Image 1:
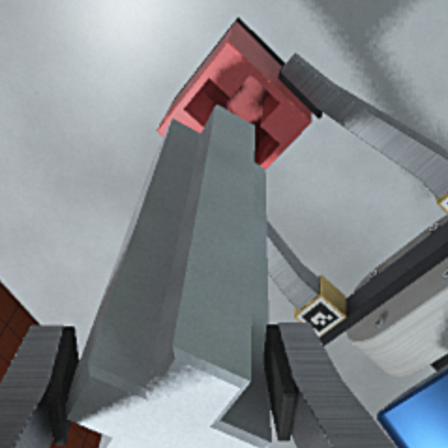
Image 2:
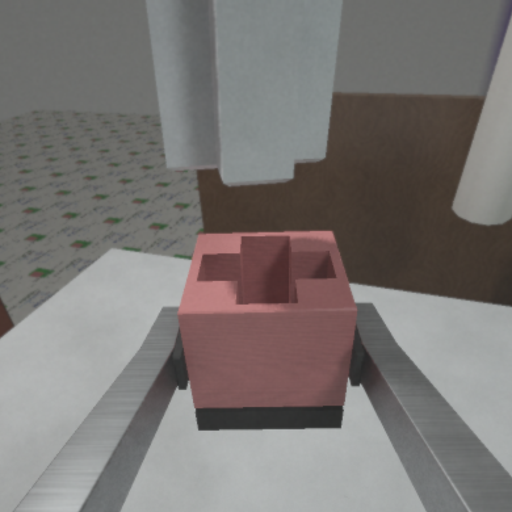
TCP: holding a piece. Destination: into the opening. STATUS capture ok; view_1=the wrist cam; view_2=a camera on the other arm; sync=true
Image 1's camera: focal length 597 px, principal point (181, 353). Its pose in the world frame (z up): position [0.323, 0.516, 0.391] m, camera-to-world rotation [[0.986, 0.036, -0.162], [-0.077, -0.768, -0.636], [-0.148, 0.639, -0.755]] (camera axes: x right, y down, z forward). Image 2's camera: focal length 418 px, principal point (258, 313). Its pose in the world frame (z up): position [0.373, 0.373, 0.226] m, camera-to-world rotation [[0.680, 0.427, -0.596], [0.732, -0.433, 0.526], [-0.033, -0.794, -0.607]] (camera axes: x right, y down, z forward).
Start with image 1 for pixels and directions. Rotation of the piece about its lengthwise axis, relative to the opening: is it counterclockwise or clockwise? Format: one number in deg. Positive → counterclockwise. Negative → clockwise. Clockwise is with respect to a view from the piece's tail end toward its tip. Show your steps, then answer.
Across its tip, its midline runs from (166, 137) to (251, 183)
Matched to the opening, that would run from (172, 128) to (245, 191)
So it's rolled about 12° counterclockwise
Final answer: 12

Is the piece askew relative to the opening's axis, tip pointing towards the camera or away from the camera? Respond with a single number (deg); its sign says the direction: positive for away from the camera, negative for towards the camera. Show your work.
Tip at (210, 160)
50 mm back along its center line: (198, 230)
If it were straight, that would be at (187, 230)
The difference has a component of 3.2 px towards the camera
At about 3.27 px/mm, that's 3.2 / 3.27 = 1.0 mm
Its tail end leans asin(1.0 / 50) = 1° that way, so its tip points away from the camera
Final answer: 1

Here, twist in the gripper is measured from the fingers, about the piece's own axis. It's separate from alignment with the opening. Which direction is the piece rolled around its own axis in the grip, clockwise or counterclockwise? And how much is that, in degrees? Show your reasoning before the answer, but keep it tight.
Across its tip, its midline runs from (166, 137) to (251, 183)
Square in the fingers, that would run from (162, 158) to (258, 162)
So it's rolled about 26° clockwise
Final answer: 26° clockwise

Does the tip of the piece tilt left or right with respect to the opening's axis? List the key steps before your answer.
Tip at (210, 160)
50 mm back along its center line: (198, 230)
If it were straight, that would be at (187, 230)
The difference has a component of 10.2 px right
At about 3.66 px/mm, that's 10.2 / 3.66 = 2.8 mm
Its tail end leans asin(2.8 / 50) = 3° that way, so its tip points left
Final answer: left

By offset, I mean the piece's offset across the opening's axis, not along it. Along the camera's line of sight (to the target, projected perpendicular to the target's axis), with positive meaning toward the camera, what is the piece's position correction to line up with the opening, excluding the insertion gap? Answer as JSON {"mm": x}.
{"mm": 3.4}
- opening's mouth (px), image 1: (232, 127)
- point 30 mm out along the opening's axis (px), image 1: (223, 157)
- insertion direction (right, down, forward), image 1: [0.16, -0.63, 0.76]
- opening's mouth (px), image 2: (266, 265)
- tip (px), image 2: (242, 157)
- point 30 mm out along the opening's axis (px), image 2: (263, 148)
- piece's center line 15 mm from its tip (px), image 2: (241, 84)
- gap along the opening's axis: 27.5 mm
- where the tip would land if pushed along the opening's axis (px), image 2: (248, 261)
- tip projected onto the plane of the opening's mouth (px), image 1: (219, 132)

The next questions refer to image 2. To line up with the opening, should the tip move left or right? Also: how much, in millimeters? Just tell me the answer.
4.8 mm right

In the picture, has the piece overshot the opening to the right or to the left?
It has overshot to the left.
